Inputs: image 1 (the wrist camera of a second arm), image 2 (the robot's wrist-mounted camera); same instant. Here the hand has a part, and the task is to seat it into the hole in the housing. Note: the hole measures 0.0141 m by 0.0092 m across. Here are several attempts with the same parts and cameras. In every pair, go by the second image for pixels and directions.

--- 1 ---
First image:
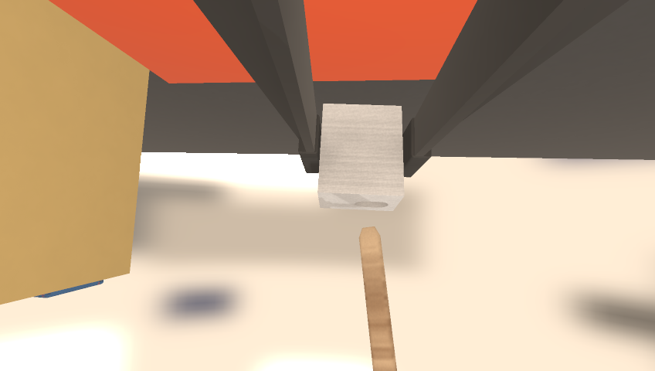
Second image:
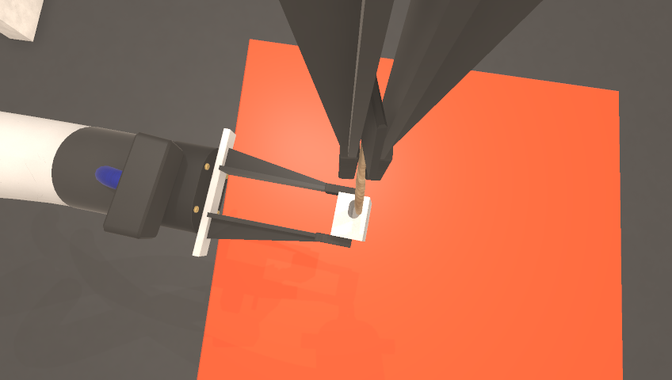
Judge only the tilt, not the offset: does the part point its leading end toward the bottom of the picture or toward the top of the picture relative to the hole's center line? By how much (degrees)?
6.5° down
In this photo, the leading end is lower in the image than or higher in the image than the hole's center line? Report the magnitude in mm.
1.5 mm lower
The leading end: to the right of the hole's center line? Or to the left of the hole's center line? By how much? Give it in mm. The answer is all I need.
3.3 mm right
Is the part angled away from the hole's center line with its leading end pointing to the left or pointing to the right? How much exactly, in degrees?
5.6° left
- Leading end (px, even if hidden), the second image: (358, 209)

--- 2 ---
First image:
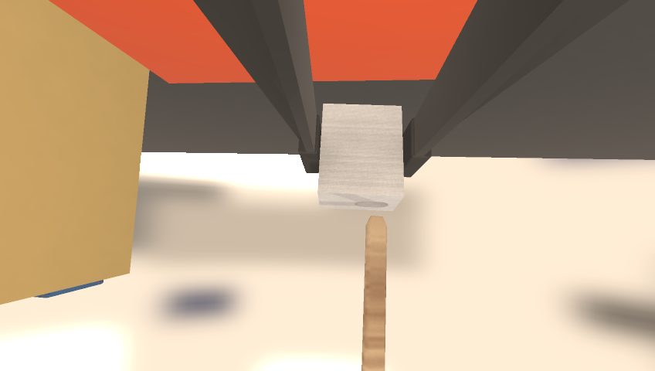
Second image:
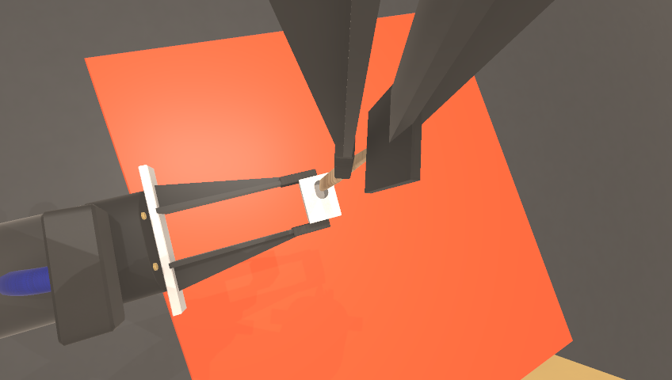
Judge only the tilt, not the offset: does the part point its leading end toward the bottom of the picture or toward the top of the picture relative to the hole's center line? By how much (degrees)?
0.5° down
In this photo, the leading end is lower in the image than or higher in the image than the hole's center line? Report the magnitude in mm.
2.4 mm higher
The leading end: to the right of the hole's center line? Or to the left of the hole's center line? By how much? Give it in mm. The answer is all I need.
0.1 mm left
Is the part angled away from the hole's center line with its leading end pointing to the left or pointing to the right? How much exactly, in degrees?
4.6° left
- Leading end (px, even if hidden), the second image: (321, 185)

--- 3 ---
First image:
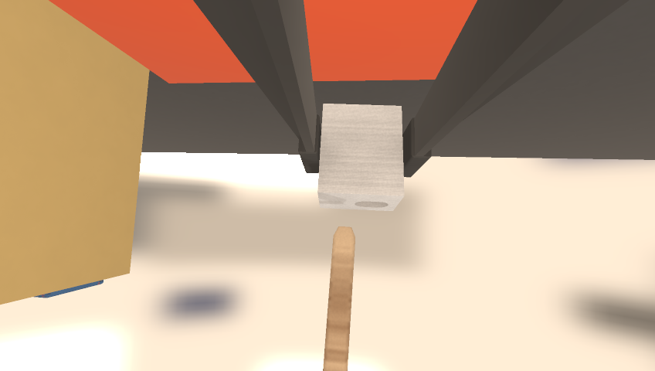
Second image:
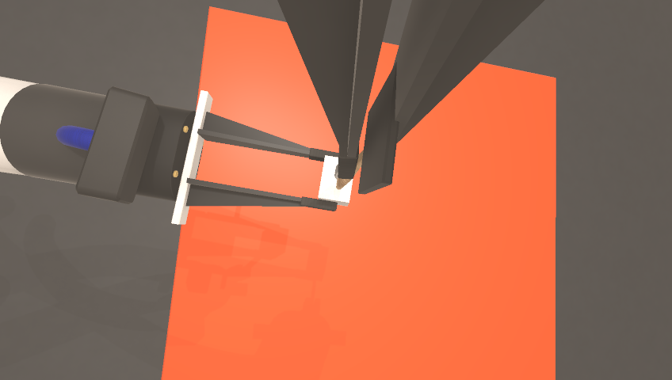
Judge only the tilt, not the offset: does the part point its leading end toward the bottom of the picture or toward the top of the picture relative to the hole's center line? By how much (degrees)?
2.7° up
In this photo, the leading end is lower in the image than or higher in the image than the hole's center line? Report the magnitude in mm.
10.7 mm lower
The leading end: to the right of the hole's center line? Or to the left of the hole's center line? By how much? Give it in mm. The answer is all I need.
1.7 mm left
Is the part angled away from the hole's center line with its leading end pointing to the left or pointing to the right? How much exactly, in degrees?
4.4° left
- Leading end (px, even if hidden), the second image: (339, 183)

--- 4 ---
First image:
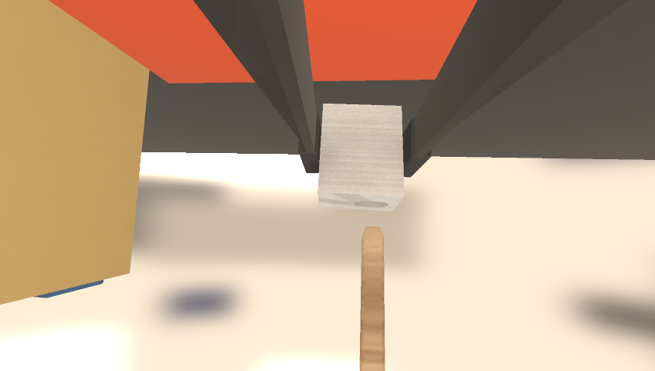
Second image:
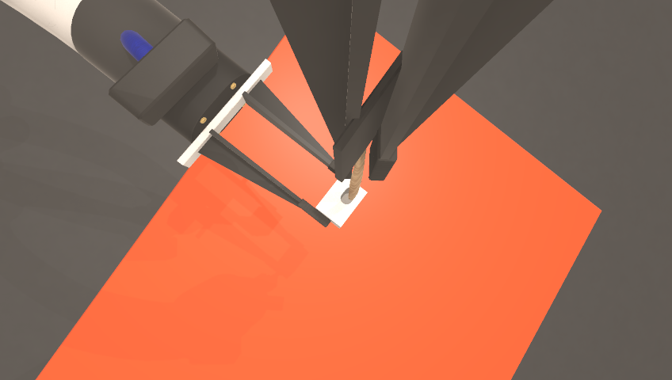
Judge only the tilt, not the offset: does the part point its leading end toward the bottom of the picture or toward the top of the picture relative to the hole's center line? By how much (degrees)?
1.3° down
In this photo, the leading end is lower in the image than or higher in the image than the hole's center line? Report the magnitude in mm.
0.9 mm lower
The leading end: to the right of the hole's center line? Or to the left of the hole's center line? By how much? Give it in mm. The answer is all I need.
2.7 mm right
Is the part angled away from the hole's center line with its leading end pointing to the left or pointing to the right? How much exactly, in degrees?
2.2° right
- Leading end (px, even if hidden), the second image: (353, 195)

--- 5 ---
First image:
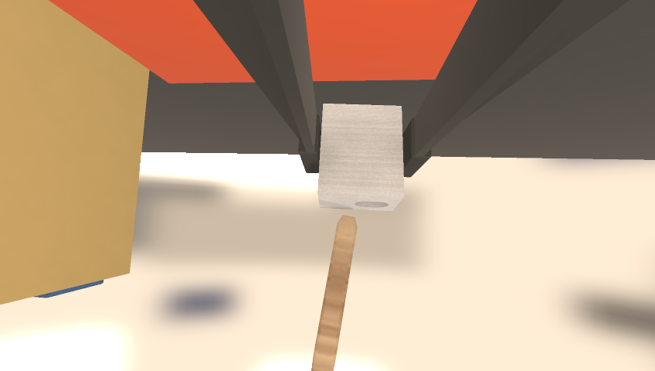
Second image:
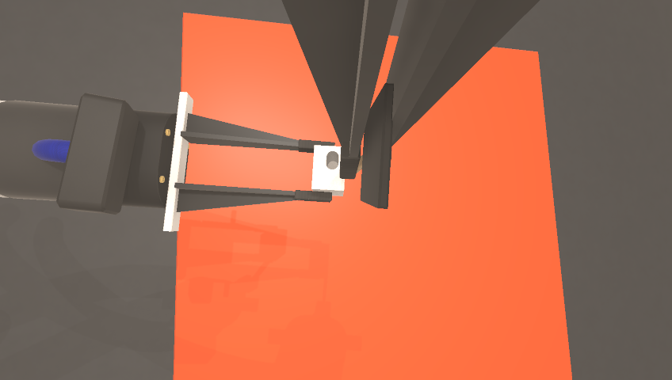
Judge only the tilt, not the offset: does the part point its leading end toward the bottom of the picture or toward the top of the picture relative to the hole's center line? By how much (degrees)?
8.0° up
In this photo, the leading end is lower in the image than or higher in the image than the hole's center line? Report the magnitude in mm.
9.6 mm lower
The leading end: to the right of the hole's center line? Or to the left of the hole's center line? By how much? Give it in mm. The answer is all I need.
9.5 mm right
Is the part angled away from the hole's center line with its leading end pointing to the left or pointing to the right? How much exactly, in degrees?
1.9° left
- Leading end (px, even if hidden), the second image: (345, 172)

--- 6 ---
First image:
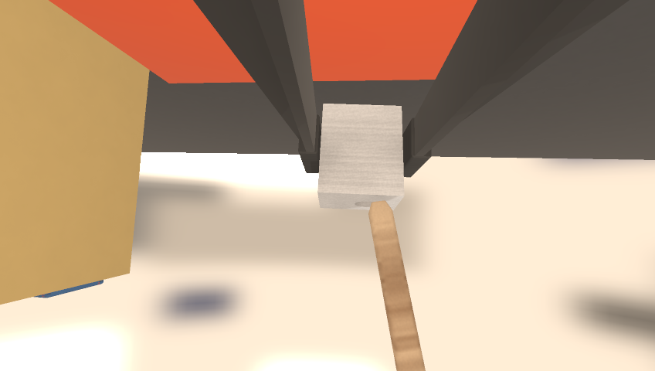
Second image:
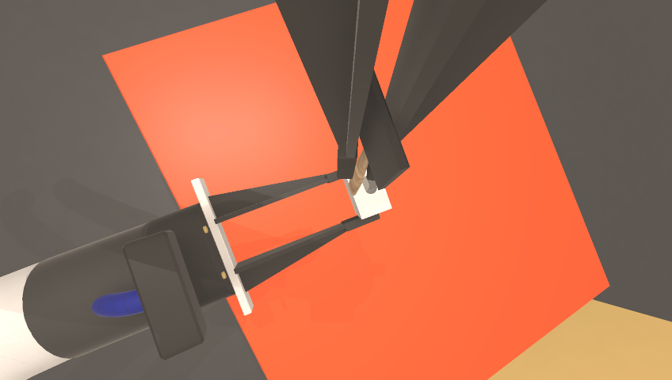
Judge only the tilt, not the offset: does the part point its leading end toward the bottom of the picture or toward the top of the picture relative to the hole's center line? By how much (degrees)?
9.9° down
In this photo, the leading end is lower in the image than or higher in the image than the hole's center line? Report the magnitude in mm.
3.8 mm lower
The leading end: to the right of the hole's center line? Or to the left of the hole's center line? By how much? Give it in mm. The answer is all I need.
13.4 mm left
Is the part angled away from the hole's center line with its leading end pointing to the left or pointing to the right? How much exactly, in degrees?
3.4° right
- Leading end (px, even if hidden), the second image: (351, 190)
